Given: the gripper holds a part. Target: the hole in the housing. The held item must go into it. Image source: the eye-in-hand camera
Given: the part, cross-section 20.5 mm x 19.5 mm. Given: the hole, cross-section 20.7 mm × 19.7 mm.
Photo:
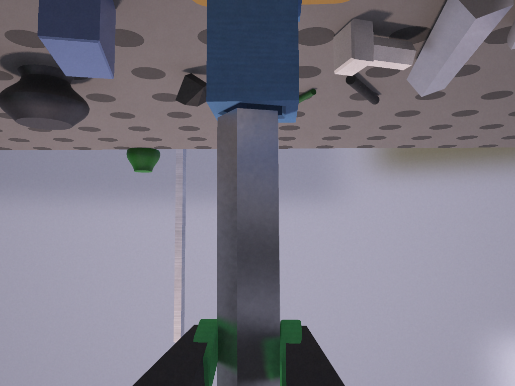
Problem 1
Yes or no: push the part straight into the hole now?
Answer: No. Move the part 1 mm to the right and 1 mm further from the camera. Then guide it straight in.
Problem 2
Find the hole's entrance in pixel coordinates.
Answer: (254, 113)
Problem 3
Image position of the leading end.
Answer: (250, 116)
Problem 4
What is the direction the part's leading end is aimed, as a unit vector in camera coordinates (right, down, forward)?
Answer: [-0.01, -1.00, 0.09]
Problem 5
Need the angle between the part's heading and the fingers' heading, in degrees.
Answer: 71°
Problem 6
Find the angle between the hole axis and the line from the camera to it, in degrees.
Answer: 74°
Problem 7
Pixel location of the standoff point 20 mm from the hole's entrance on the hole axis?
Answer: (255, 174)
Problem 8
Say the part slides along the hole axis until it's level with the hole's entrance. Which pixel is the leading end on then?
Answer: (250, 112)
